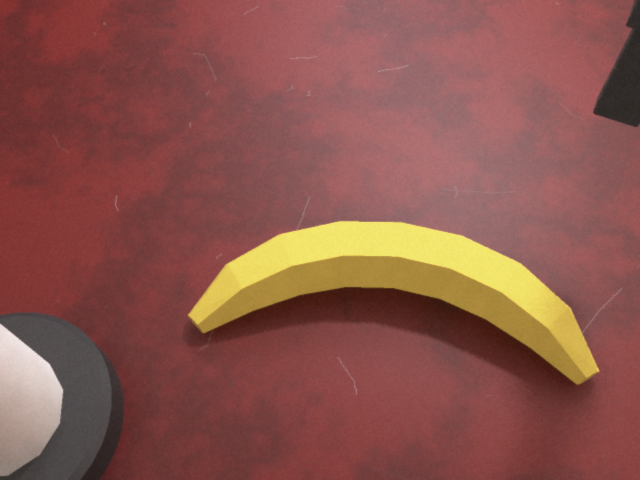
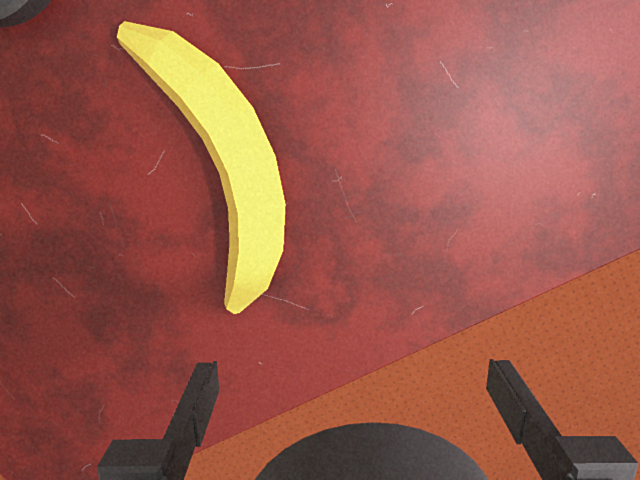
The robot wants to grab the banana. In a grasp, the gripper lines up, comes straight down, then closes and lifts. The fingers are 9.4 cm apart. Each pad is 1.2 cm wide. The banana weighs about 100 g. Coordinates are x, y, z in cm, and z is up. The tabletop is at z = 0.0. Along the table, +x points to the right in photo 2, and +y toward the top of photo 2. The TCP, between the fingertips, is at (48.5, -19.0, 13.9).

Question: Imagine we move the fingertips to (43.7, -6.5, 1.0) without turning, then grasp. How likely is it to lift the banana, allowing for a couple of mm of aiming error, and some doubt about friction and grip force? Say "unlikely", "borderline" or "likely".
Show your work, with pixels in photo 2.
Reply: Open fingertips: (163, 30) and (340, 28)
Their height above the table: 1.0 cm
Way in: a finger hits the banana at (156, 39).
Answer: unlikely
